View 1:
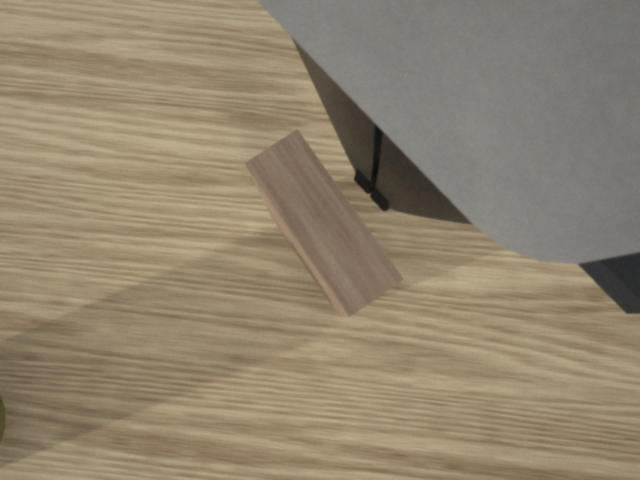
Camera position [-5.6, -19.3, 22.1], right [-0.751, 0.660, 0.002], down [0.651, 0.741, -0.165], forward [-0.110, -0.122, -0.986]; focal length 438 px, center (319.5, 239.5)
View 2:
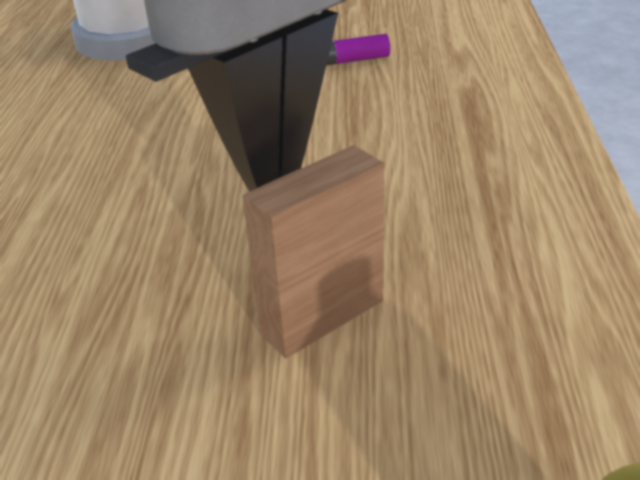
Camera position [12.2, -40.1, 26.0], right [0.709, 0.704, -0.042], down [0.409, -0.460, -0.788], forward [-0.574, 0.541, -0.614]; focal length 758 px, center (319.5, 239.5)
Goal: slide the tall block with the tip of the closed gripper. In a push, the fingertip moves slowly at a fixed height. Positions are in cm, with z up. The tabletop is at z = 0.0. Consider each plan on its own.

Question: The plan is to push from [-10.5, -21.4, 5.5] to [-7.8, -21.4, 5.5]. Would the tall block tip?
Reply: Yes.

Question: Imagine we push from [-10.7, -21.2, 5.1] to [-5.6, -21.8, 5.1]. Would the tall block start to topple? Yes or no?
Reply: Yes
